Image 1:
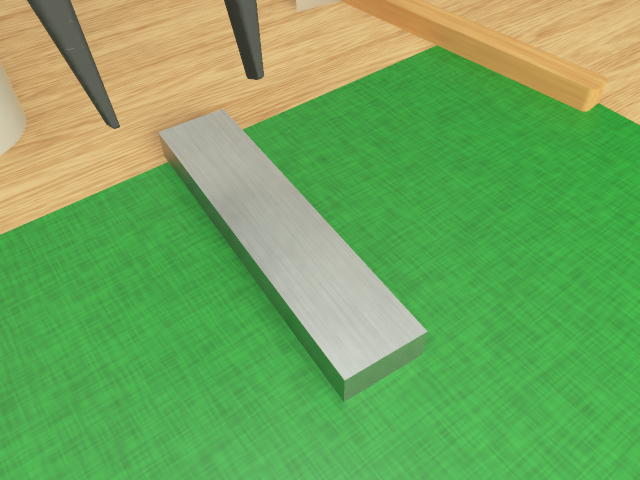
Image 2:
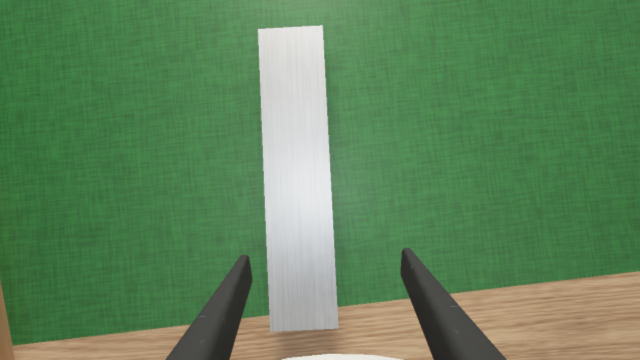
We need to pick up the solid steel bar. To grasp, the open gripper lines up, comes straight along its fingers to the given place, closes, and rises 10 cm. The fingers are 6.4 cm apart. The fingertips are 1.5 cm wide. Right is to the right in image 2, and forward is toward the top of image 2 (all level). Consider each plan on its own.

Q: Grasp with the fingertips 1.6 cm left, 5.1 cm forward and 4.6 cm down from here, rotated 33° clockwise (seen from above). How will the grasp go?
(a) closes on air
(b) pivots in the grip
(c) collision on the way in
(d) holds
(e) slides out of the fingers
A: e

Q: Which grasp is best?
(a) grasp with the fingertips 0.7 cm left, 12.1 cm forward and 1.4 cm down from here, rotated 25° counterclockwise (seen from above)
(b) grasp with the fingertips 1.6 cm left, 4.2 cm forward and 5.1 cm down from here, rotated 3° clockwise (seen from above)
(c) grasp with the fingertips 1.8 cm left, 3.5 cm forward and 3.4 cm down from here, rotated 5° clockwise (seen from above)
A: (b)

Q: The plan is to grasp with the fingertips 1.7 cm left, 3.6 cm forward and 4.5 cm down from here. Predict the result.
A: It's held firmly, and lifts cleanly.

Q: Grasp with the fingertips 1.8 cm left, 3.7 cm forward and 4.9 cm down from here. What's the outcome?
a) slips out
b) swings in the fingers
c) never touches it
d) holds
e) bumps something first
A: d

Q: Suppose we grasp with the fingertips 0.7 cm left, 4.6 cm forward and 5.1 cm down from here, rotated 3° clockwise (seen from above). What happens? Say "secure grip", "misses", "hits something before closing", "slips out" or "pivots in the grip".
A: secure grip
